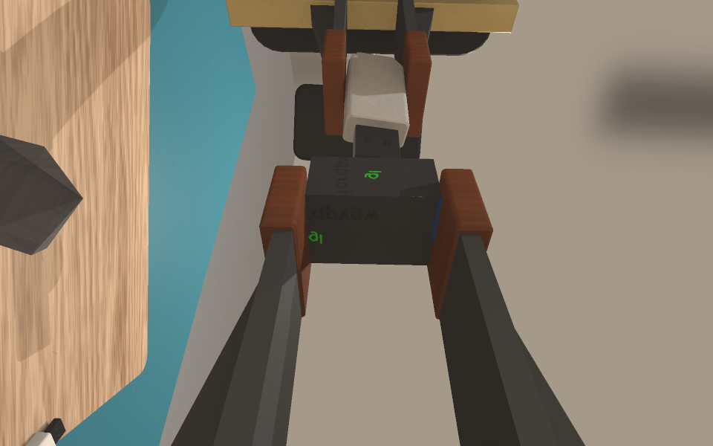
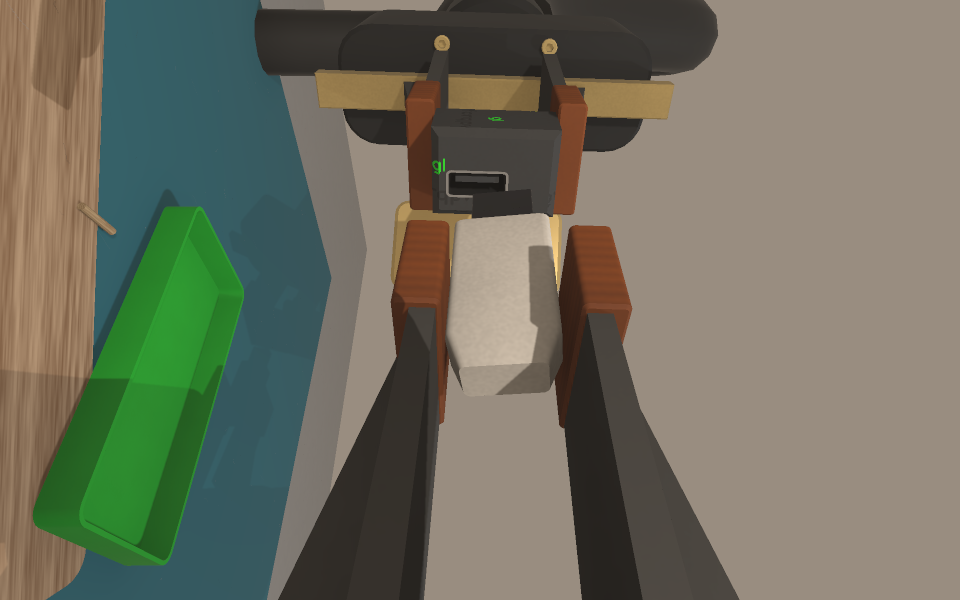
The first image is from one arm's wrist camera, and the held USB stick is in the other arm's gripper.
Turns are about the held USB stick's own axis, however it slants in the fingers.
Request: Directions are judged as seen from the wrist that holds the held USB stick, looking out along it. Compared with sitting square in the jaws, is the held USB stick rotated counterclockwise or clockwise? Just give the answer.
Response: counterclockwise
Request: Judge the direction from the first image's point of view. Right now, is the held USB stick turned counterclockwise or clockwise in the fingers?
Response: clockwise
